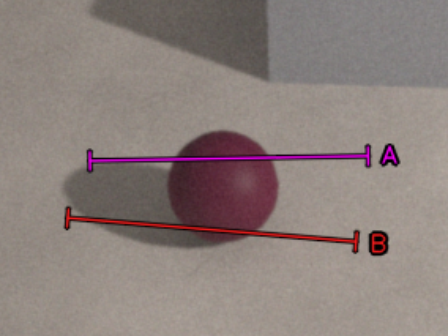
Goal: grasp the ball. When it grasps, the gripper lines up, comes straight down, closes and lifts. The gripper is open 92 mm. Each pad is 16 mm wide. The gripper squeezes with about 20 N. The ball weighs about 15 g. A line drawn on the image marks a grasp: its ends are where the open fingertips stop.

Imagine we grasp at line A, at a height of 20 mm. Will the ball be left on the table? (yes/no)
no
